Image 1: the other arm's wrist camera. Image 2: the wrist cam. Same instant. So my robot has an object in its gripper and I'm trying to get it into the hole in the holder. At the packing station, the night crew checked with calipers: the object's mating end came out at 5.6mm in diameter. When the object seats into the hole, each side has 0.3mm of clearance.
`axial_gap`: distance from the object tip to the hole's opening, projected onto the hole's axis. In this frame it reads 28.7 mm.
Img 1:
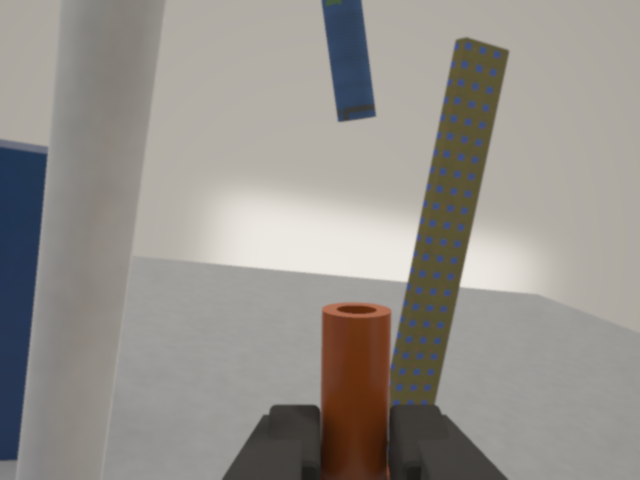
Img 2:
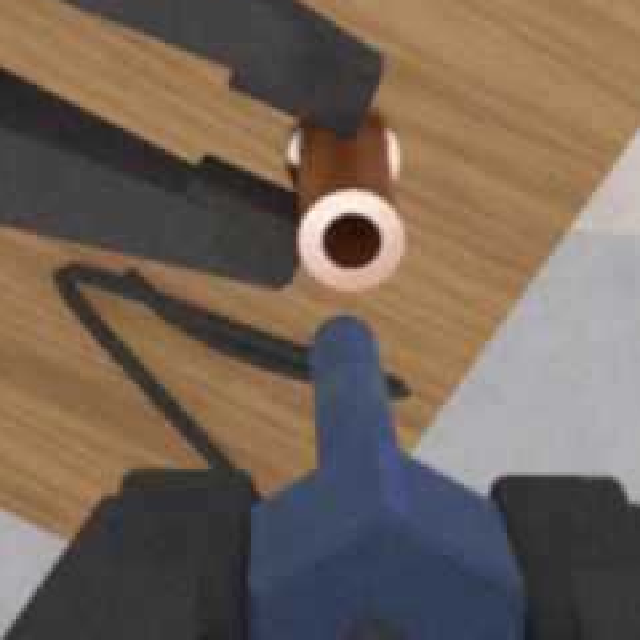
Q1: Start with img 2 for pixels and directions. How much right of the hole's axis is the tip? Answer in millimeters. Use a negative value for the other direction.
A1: -1.6
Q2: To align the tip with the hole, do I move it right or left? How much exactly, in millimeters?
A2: right, 1.6 mm
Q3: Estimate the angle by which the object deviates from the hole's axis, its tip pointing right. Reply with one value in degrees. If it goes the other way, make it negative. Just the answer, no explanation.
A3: -1
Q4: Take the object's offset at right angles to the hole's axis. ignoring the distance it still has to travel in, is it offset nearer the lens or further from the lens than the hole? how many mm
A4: nearer the lens, 1.6 mm
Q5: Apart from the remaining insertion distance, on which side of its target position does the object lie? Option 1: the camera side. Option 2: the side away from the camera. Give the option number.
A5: 1
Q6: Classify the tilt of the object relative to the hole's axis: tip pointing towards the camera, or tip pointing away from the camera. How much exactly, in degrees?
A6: away, 10°
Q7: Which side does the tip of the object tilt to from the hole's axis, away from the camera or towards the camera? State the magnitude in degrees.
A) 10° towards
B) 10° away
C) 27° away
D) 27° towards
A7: B
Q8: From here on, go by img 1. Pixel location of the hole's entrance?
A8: [356, 309]
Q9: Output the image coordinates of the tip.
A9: [357, 119]
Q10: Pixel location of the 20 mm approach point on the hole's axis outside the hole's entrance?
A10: [359, 179]
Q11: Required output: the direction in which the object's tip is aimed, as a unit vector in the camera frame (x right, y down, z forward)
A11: [0.14, 0.98, 0.16]
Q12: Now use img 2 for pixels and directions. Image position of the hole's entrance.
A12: [351, 241]
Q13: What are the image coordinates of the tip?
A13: [343, 348]
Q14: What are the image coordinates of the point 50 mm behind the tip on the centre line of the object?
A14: [378, 600]
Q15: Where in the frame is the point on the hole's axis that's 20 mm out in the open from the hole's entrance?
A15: [359, 321]
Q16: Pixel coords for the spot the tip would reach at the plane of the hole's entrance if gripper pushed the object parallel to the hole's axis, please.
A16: [335, 227]
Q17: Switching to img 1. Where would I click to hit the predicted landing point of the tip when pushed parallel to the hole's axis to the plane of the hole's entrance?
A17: [353, 312]
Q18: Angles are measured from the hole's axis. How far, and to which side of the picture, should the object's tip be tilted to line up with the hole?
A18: 9° to the left
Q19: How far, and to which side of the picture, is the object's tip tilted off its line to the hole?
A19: 9° to the right
